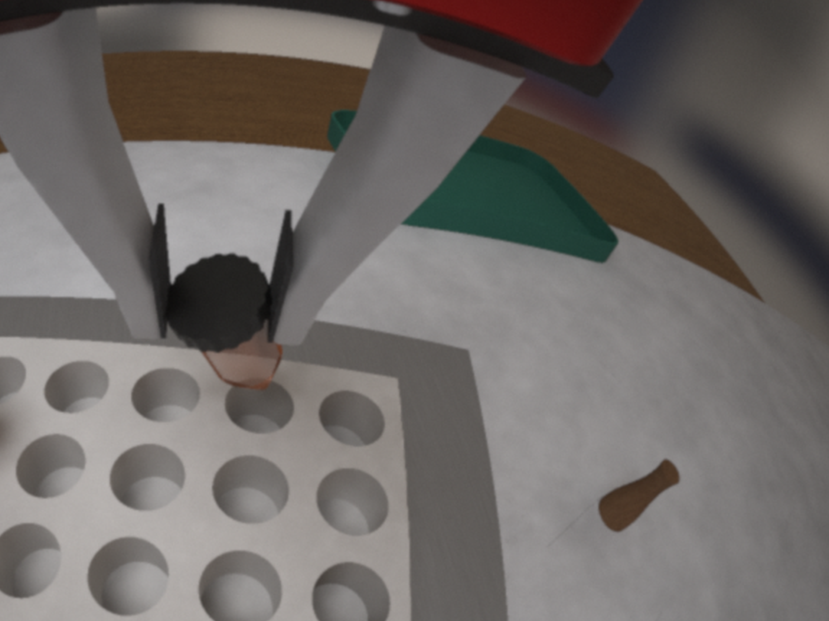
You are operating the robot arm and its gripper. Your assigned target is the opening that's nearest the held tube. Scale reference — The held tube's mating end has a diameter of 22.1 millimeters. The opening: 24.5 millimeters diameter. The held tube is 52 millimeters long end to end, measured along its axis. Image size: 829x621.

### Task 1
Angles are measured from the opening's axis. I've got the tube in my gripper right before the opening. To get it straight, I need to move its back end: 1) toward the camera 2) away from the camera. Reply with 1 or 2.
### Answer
2

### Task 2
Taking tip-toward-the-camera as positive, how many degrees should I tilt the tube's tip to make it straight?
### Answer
15.6 degrees

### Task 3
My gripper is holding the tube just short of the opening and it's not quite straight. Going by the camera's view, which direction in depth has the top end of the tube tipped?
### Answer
Toward the camera

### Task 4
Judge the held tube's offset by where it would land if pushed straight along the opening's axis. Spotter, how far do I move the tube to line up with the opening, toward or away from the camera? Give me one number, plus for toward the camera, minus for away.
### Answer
+2.8 mm

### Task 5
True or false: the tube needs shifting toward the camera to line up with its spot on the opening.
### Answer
True

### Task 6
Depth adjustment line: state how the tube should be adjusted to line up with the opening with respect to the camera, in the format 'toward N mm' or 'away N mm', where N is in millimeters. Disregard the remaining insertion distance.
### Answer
toward 2.8 mm

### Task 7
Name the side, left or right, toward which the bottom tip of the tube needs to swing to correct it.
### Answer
left

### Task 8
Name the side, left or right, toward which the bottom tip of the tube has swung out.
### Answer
right
